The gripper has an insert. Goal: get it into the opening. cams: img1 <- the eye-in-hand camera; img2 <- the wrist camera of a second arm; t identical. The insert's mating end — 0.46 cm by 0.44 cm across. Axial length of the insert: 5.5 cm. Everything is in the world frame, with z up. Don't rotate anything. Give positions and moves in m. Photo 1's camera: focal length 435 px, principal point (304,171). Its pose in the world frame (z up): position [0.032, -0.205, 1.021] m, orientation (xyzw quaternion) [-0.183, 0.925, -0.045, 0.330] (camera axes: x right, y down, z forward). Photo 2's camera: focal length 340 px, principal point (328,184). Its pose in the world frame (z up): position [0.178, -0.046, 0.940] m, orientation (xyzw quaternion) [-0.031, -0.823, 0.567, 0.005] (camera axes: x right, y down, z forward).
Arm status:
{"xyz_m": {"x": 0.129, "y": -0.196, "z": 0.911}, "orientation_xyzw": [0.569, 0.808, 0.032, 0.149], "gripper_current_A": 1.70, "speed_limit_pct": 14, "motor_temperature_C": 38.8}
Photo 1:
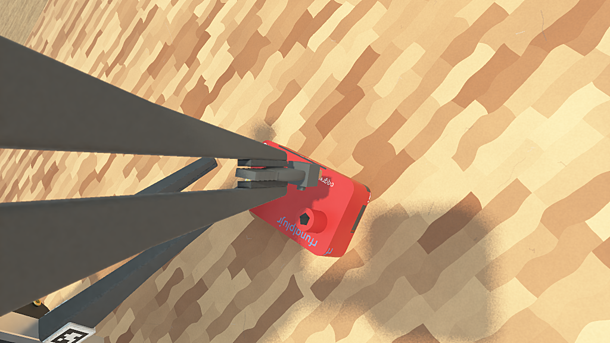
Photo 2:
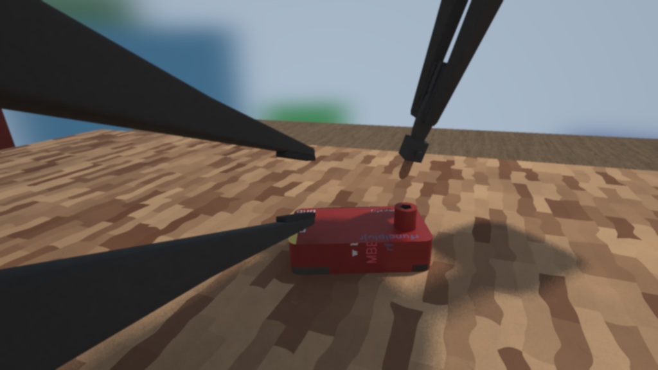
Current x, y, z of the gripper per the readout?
{"x": 0.129, "y": -0.196, "z": 0.911}
